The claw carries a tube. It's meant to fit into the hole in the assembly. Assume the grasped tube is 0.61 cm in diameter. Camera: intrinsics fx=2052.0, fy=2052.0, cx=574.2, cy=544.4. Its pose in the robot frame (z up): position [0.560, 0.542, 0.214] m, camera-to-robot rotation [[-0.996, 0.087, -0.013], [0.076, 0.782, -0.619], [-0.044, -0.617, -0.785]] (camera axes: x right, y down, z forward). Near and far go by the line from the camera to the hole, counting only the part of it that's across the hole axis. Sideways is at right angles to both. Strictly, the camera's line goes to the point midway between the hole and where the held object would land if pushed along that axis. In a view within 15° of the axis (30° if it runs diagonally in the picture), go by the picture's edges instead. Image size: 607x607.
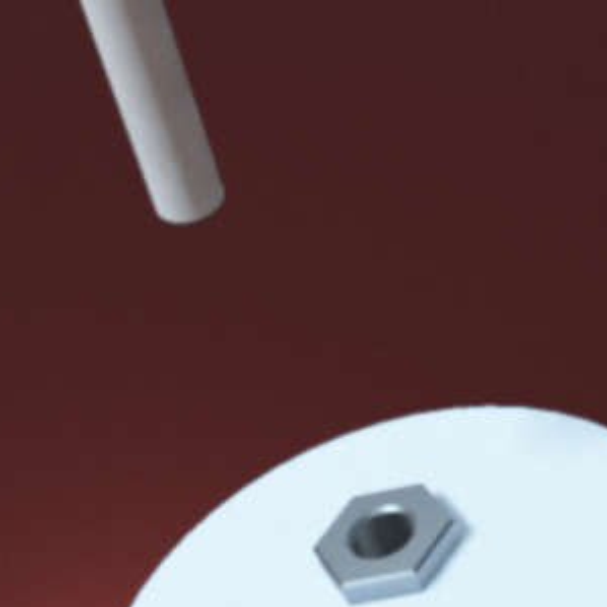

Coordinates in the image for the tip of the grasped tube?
[190, 199]
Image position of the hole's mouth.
[381, 532]
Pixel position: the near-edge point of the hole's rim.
[391, 551]
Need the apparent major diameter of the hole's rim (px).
66
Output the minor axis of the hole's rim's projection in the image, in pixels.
43
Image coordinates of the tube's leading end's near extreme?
[198, 219]
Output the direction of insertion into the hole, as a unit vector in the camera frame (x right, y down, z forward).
[0.25, 0.69, 0.68]
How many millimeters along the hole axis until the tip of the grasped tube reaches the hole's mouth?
44.0 mm
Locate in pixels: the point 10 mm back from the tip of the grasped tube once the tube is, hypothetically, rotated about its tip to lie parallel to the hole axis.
[145, 105]
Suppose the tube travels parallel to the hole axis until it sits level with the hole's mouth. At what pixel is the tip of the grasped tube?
[353, 542]
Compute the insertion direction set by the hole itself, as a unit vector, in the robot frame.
[-0.20, 0.13, -0.97]
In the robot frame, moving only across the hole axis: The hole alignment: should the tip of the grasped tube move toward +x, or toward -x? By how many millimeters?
3.0 mm -x
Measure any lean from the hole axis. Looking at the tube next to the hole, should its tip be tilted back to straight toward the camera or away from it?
Its tip should be tilted back toward the camera.
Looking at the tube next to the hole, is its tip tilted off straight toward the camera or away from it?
Its tip is tilted off away from the camera.
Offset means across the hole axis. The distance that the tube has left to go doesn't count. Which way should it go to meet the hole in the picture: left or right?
Right
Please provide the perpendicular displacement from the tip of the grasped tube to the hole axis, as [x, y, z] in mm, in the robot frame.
[-3.0, -0.6, 0.5]
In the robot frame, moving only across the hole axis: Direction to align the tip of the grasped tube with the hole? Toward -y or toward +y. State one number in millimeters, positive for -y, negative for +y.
0.6
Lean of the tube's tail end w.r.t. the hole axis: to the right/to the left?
Right
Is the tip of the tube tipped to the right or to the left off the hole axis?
Left
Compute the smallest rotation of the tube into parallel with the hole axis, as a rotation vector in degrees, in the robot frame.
[4, 7, 0]
